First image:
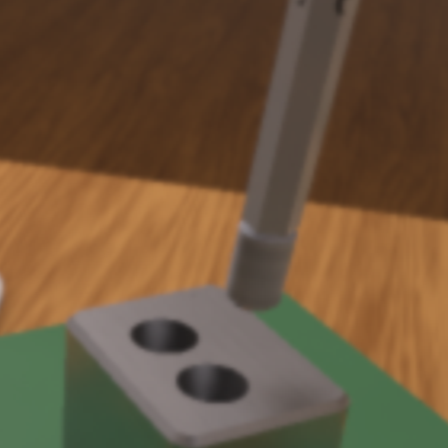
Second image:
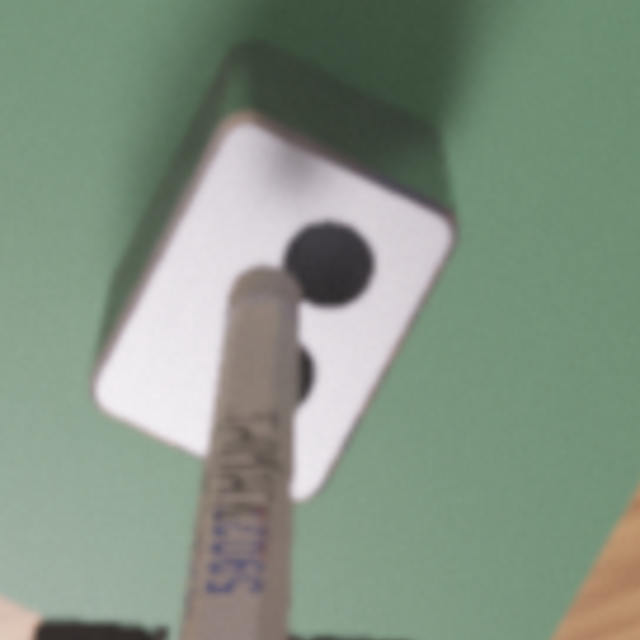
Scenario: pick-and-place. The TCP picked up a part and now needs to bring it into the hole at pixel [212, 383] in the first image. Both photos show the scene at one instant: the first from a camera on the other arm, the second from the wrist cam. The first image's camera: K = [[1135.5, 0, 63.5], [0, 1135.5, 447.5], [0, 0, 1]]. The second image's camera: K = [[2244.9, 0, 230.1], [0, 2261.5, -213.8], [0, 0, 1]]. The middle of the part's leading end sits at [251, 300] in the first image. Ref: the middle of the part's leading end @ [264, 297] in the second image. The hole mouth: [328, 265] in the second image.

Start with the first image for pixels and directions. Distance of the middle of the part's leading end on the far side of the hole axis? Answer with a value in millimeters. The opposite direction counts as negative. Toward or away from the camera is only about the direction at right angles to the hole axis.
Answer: 6.0
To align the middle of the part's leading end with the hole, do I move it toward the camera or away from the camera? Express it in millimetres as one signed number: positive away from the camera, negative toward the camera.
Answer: -6.0
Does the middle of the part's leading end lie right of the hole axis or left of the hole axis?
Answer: right
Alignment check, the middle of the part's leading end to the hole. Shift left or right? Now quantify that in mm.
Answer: 4.1 mm left
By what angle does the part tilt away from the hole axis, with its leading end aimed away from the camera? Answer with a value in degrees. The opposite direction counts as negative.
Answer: 2
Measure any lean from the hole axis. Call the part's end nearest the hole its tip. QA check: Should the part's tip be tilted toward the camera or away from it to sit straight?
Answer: The tip should be tilted 2° toward the camera.
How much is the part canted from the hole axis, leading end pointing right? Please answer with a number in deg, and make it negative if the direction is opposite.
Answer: -5
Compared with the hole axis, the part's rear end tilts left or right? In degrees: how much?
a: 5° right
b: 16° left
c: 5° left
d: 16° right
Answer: a
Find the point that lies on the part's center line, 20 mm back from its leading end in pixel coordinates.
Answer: [281, 175]
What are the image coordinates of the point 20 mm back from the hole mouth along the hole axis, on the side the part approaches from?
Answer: [227, 262]
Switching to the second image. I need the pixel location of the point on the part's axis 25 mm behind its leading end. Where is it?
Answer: [257, 377]
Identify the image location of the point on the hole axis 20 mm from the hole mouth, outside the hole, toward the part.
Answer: [330, 337]
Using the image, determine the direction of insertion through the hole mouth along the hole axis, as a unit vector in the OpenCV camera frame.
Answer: [0.03, -0.18, 0.98]
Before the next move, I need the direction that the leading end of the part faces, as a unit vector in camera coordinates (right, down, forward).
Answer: [0.04, -0.09, 1.00]
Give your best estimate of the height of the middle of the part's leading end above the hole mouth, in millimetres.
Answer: 11.3
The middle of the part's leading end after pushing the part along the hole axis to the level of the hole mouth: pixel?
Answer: [265, 258]
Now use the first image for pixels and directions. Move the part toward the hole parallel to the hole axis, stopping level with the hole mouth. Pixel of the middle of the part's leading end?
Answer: [241, 365]
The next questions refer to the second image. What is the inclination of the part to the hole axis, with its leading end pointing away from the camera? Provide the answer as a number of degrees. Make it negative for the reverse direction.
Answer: 5
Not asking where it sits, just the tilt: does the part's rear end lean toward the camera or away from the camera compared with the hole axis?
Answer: toward
